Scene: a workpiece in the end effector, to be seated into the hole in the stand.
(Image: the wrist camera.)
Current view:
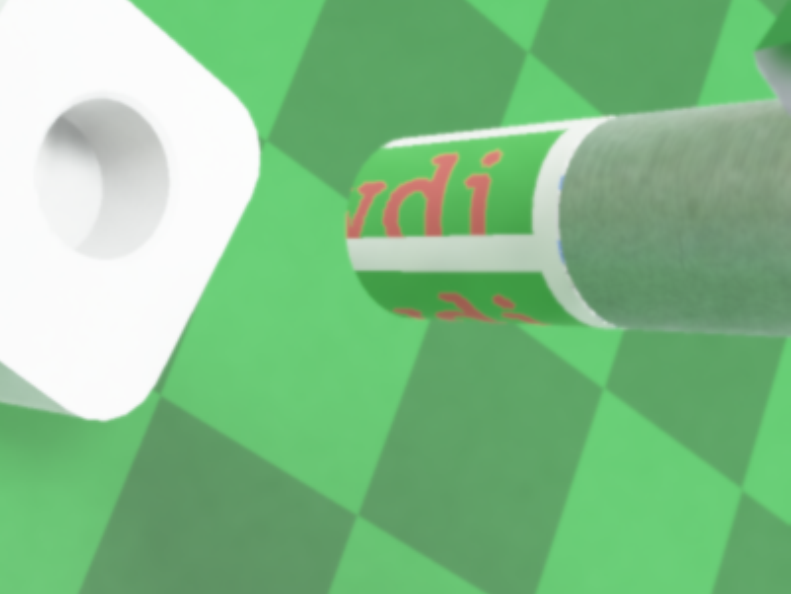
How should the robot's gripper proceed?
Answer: Move the workpiece 6.1 mm up in the image and 5.5 mm closer to the camera. Then guide it straight in.
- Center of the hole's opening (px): [108, 178]
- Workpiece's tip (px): [409, 228]
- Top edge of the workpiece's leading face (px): [403, 139]
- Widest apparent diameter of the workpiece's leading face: 179 px
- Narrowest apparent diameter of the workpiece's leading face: 130 px
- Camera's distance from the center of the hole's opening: 13.3 cm
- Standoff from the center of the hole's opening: 32.0 mm
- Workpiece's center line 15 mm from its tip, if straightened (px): [584, 223]
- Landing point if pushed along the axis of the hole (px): [156, 236]
